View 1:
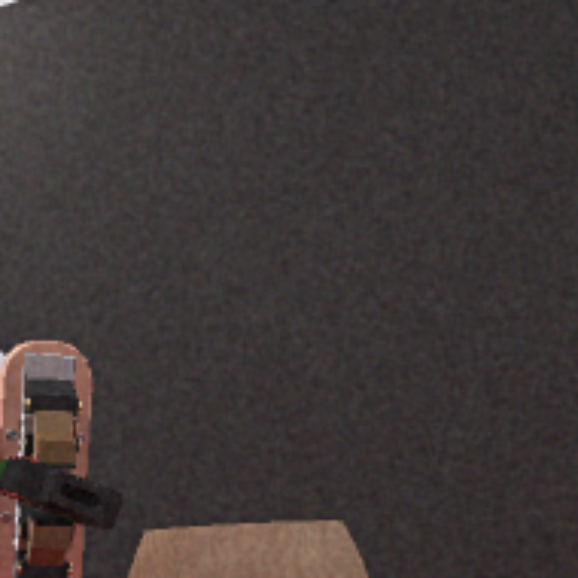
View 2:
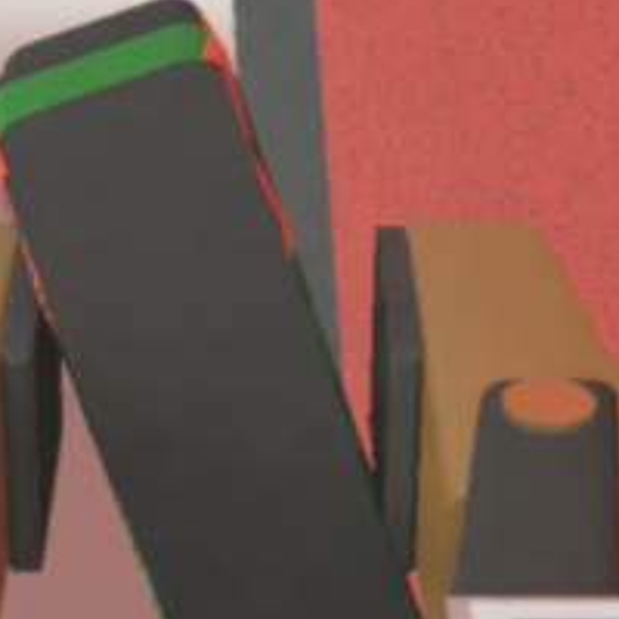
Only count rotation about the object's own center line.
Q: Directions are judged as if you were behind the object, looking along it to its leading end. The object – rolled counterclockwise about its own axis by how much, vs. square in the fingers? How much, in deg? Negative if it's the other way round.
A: +19
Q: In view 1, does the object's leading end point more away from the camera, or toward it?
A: toward
